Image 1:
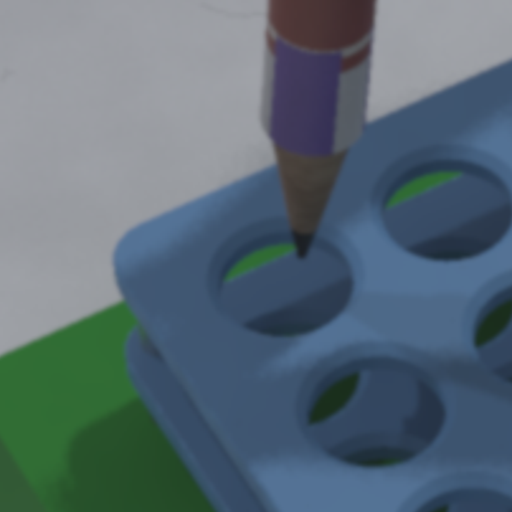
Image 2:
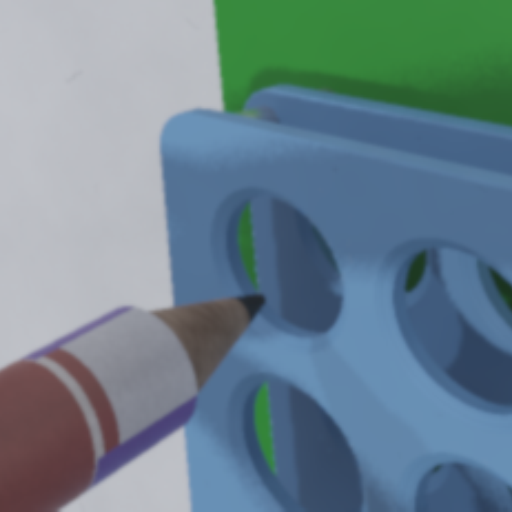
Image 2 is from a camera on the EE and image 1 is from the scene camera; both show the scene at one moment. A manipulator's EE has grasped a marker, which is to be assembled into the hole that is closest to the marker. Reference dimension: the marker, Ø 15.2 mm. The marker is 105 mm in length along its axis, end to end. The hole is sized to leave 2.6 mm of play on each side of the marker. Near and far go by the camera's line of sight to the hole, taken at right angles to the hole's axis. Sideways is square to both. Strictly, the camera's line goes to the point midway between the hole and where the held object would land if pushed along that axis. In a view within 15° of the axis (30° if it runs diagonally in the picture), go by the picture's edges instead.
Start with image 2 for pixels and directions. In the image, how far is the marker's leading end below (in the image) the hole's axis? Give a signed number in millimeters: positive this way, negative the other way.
2.9
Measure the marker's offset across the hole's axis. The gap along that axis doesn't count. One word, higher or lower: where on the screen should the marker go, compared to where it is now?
higher
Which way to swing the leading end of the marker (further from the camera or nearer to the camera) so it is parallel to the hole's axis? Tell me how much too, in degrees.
Nearer, 6 degrees
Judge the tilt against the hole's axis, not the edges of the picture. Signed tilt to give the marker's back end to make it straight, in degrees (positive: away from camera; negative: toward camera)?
+6°
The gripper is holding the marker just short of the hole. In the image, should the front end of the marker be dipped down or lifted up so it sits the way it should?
down
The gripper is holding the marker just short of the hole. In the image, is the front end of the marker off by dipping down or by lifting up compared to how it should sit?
up
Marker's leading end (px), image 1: (301, 255)
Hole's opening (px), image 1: (285, 276)
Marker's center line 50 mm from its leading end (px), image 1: (321, 17)
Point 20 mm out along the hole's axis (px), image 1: (278, 191)
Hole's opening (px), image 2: (275, 268)
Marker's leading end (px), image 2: (261, 298)
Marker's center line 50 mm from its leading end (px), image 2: (47, 425)
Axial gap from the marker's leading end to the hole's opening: 6.3 mm
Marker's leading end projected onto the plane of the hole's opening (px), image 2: (287, 287)
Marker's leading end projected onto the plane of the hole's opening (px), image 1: (303, 282)
